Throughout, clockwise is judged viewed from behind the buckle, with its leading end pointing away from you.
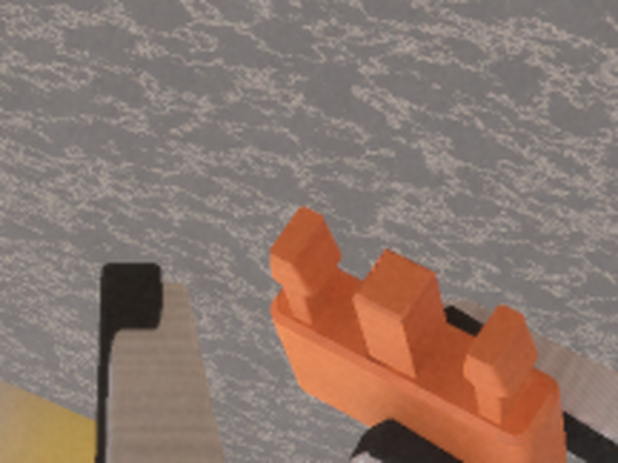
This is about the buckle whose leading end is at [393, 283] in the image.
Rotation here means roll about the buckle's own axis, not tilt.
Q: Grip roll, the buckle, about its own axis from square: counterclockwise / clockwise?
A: Counterclockwise

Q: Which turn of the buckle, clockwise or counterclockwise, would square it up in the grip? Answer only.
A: Clockwise
